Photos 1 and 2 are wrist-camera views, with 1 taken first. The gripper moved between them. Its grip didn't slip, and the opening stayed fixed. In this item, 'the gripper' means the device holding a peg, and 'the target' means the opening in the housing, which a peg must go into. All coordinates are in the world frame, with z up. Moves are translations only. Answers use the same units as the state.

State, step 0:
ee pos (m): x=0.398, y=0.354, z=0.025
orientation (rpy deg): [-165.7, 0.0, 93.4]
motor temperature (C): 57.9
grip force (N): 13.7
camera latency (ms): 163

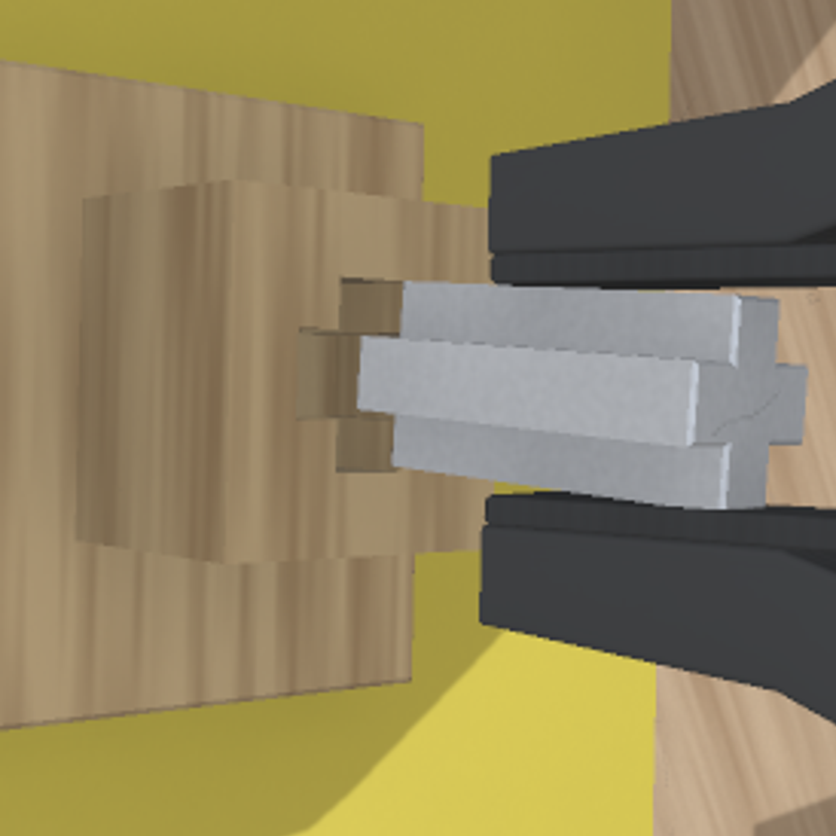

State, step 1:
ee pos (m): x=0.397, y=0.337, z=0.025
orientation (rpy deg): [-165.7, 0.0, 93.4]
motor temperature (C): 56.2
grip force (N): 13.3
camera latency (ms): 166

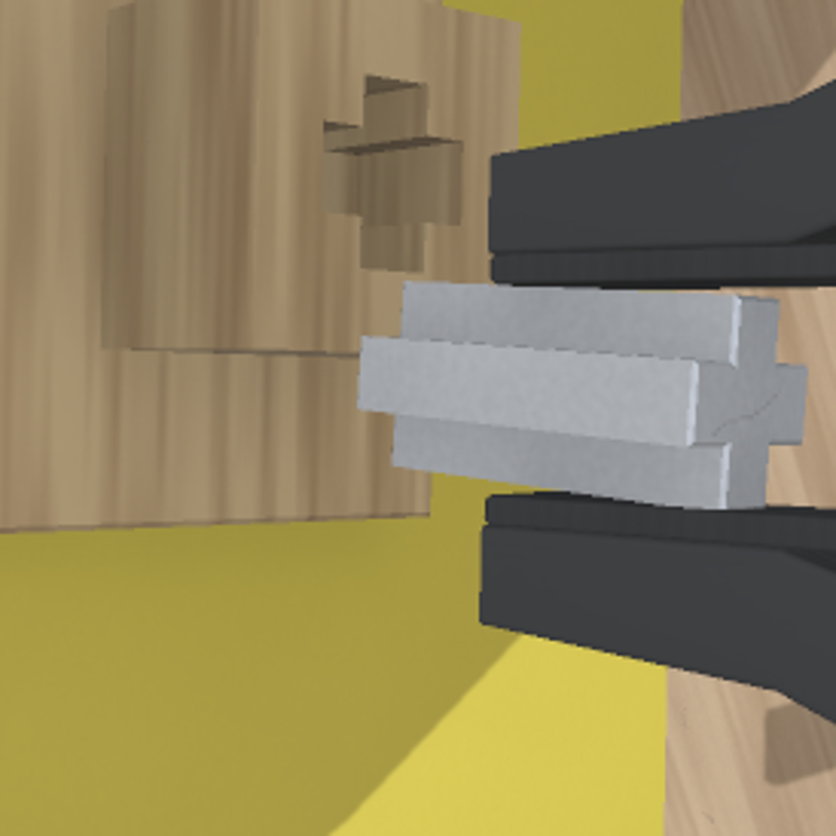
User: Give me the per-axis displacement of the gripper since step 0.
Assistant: x=-0.001, y=-0.017, z=0.000
